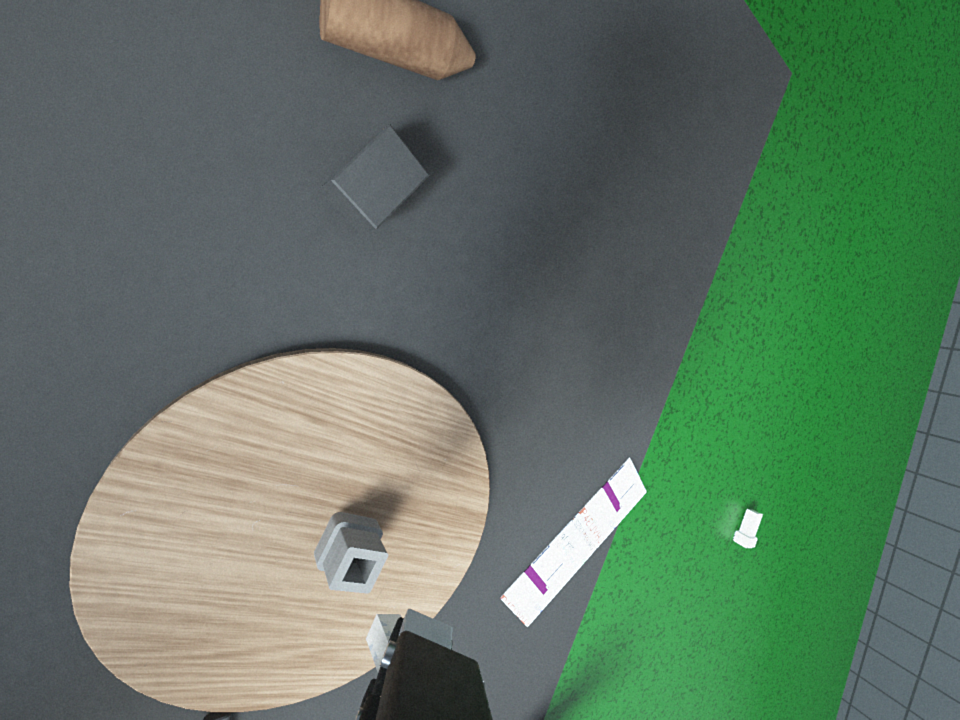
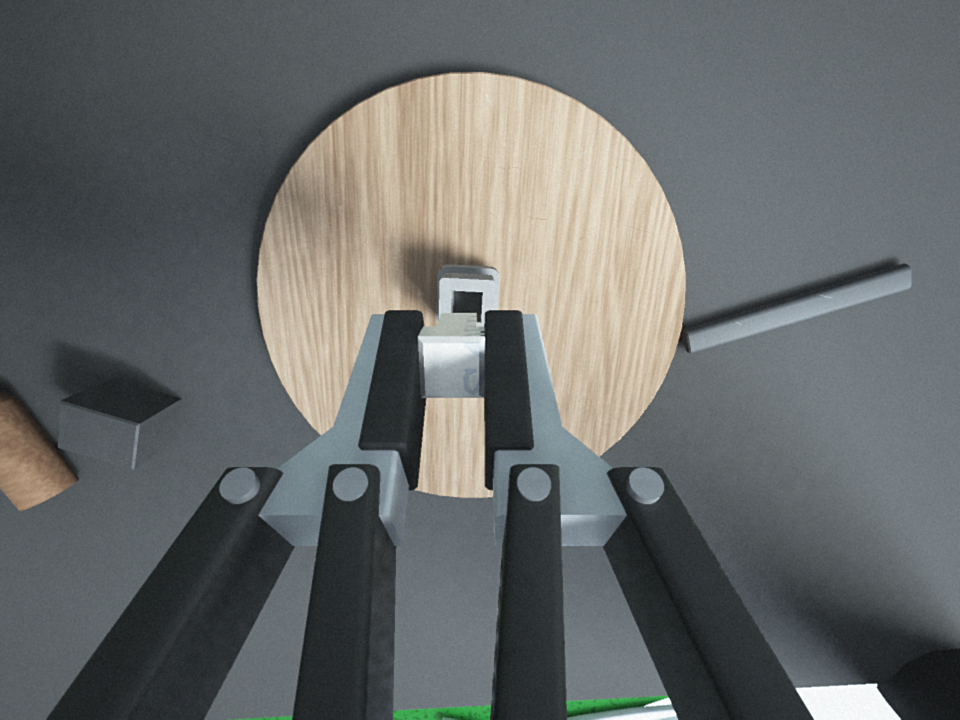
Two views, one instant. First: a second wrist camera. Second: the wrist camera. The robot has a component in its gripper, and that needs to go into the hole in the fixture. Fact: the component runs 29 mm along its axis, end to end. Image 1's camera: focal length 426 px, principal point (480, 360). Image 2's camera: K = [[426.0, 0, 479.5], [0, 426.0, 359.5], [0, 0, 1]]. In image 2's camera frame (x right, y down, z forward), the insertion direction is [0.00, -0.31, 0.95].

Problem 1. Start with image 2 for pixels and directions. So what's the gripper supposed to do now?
Turn the component 3° clockwise, as seen from its rear end. Move the component 1 mm right. Then guide it straight in.
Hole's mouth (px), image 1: (359, 570)
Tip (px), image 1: (383, 626)
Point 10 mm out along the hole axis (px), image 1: (366, 588)
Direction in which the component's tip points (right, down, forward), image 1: [-0.49, -0.22, 0.84]
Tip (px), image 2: (459, 329)
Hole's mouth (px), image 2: (466, 306)
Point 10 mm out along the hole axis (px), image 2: (465, 313)
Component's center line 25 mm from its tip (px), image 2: (453, 362)
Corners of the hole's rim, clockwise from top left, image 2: (451, 290), (482, 292), (481, 322), (450, 321)
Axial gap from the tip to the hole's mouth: 29 mm
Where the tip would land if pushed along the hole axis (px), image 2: (463, 307)
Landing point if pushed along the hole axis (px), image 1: (360, 568)
